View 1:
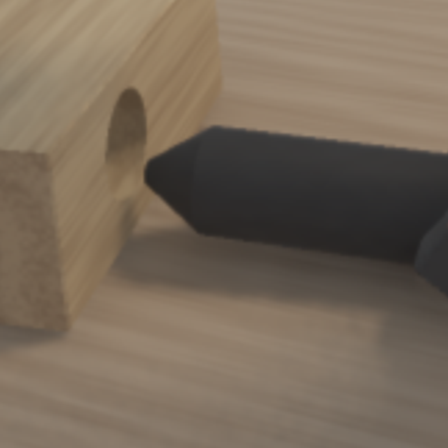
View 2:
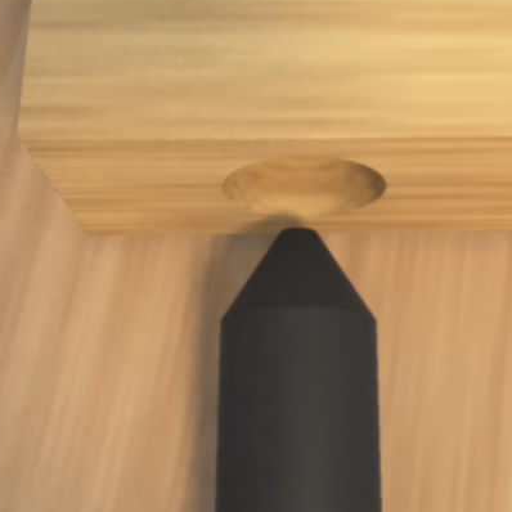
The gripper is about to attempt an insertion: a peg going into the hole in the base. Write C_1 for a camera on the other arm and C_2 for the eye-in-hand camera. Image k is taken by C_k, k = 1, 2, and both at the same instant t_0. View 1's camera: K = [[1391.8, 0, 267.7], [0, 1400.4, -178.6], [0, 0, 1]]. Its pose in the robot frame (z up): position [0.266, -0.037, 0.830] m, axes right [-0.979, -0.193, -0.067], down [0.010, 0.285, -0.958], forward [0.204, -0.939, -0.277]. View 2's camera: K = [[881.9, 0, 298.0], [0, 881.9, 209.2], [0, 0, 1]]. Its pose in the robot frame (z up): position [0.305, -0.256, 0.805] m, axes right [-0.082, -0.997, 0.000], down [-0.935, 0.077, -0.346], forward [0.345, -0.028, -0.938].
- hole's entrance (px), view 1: (126, 143)
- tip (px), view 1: (148, 171)
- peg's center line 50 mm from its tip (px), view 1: (411, 206)
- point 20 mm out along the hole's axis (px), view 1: (228, 151)
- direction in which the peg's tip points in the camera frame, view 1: [-0.96, -0.06, 0.27]
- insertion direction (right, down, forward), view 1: [-0.96, -0.01, 0.27]
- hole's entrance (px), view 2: (304, 189)
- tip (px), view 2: (298, 232)
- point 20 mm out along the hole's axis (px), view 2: (306, 345)
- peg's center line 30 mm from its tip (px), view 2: (298, 472)
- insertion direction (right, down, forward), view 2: [-0.01, -0.94, 0.35]
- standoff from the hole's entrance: 4.0 mm
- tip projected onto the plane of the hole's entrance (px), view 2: (298, 203)
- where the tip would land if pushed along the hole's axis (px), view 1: (128, 170)
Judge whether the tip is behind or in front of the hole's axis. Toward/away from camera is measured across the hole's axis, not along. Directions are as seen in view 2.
behind
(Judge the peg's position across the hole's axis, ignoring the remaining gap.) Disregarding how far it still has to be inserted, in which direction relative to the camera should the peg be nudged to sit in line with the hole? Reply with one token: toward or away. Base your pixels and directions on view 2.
toward
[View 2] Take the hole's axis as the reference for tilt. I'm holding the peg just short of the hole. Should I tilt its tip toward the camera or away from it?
Away from the camera.
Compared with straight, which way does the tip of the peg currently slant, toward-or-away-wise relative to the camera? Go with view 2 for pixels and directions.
Toward the camera
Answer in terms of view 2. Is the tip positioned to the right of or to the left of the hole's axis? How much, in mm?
left, 0.8 mm
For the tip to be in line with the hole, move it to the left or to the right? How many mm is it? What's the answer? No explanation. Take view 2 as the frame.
right, 0.8 mm
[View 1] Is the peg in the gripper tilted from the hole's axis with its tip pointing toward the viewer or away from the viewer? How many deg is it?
toward, 0.9°
